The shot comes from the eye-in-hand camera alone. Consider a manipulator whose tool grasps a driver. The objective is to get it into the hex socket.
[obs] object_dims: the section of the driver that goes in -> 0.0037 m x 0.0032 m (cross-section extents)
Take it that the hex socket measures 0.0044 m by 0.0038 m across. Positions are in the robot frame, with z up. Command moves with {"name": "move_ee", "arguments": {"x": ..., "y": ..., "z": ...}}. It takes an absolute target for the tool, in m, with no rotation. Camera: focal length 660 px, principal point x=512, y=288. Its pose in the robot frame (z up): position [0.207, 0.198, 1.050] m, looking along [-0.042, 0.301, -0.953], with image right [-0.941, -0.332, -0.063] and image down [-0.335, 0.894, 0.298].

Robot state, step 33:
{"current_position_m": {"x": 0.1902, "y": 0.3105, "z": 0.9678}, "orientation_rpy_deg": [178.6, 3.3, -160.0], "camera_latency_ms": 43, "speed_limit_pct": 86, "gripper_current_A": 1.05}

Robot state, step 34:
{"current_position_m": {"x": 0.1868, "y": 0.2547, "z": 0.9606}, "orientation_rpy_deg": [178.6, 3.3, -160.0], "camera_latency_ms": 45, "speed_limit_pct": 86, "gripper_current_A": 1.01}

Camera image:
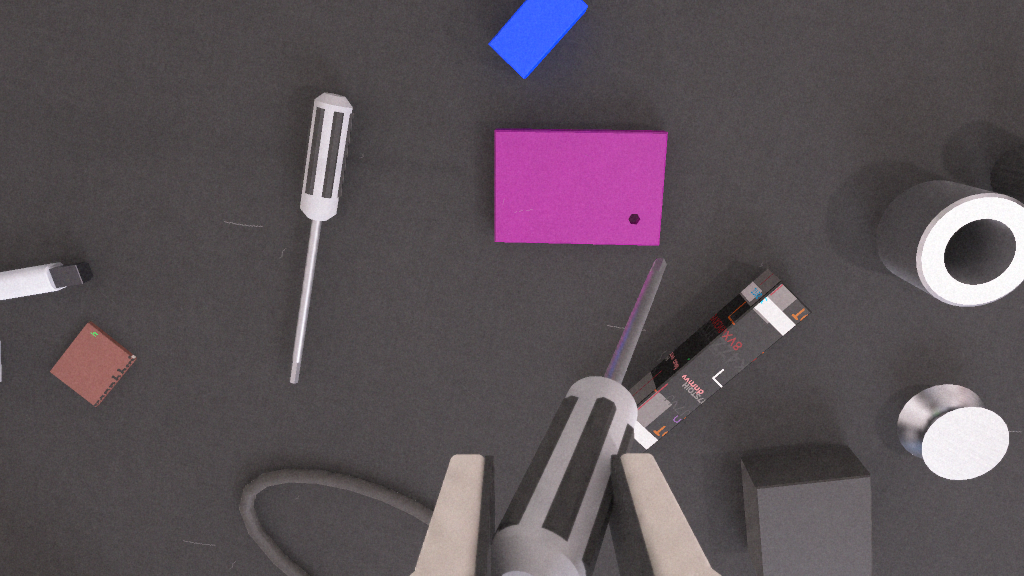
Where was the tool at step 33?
{"x": 0.1902, "y": 0.3105, "z": 0.9678}
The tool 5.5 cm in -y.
{"name": "move_ee", "arguments": {"x": 0.1868, "y": 0.1997, "z": 0.9606}}
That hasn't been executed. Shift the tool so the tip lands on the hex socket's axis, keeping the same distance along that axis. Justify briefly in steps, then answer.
Now at {"x": 0.1868, "y": 0.2547, "z": 0.9606}
Move by {"x": 0.0007, "y": -0.0003, "z": 0.0000}
x: 0.1868 + 0.0007 = 0.1875
y: 0.2547 - 0.0003 = 0.2544
z: 0.9606 + 0.0000 = 0.9606
Answer: {"name": "move_ee", "arguments": {"x": 0.1875, "y": 0.2544, "z": 0.9606}}
